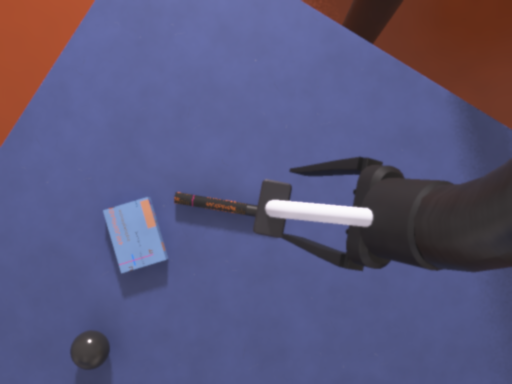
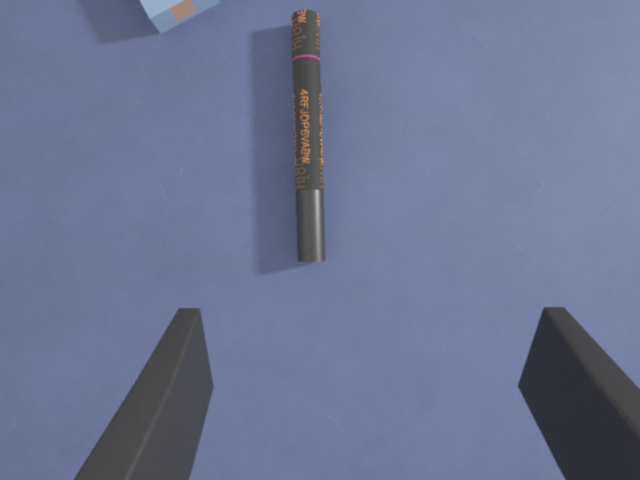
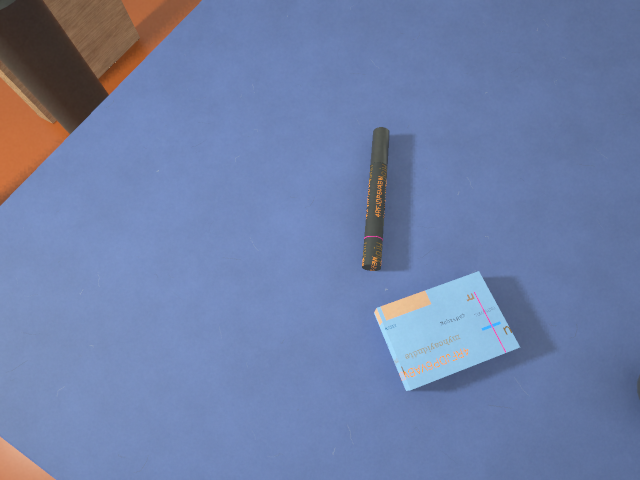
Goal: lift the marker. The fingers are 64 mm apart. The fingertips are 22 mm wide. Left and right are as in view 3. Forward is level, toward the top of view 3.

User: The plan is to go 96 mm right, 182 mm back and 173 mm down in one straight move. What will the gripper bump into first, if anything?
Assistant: The deck of cards
